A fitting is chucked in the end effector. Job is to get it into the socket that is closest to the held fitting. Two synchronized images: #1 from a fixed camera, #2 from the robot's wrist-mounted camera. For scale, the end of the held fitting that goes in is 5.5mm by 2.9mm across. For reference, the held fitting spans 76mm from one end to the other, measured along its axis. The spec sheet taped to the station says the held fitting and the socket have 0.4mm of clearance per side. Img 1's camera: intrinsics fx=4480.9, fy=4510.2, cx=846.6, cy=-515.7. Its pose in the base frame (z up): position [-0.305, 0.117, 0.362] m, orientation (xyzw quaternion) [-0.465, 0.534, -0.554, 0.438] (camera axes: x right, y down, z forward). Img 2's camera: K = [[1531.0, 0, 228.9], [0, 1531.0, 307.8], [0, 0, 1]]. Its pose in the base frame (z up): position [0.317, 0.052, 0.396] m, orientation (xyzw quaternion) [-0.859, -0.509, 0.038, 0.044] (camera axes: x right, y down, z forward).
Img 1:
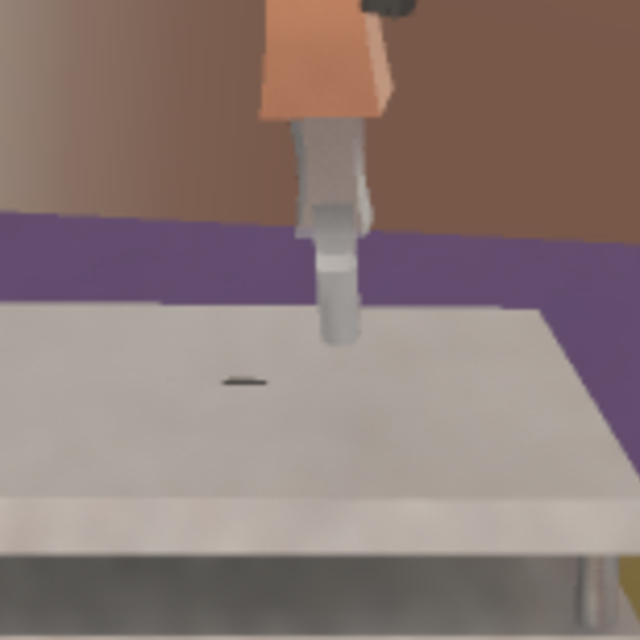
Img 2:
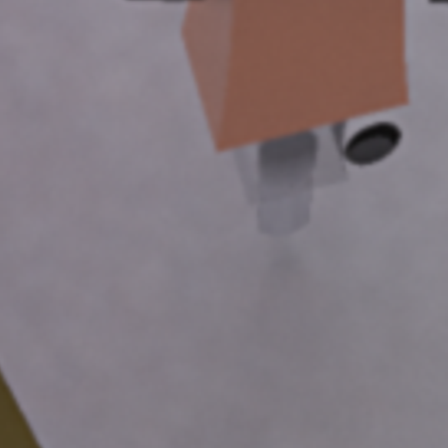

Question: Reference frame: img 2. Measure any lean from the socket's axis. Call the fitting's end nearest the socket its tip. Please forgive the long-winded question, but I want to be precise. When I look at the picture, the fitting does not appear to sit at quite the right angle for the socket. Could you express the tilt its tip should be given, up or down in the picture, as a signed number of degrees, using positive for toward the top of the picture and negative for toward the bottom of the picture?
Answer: +13°
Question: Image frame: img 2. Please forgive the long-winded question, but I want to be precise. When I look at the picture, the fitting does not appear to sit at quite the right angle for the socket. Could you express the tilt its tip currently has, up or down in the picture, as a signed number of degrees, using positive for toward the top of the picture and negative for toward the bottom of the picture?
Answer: -13°
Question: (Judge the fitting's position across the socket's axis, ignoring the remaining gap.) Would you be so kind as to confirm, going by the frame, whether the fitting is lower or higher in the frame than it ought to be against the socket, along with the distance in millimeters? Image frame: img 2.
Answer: Lower, 9.5 mm
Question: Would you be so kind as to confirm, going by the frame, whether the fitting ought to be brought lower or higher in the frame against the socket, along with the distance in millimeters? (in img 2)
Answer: Higher, 9.5 mm
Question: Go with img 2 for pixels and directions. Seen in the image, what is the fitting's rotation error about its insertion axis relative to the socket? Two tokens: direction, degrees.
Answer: clockwise 13
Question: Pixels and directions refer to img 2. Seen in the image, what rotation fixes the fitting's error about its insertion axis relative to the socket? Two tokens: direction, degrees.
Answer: anticlockwise 13
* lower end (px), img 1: (340, 342)
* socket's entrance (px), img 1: (244, 382)
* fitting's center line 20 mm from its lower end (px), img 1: (332, 200)
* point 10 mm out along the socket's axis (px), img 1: (247, 306)
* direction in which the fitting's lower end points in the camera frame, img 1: [0.03, 0.98, 0.21]
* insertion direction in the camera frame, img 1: [-0.05, 1.00, 0.00]
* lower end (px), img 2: (283, 225)
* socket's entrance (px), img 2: (372, 143)
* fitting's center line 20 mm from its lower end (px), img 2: (289, 140)
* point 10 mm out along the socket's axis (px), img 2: (380, 121)
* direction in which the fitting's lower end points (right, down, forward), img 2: [0.01, 0.33, 0.94]
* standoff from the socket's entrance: 4.7 mm
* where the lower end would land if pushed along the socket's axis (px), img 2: (282, 233)
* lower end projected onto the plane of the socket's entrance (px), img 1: (339, 377)
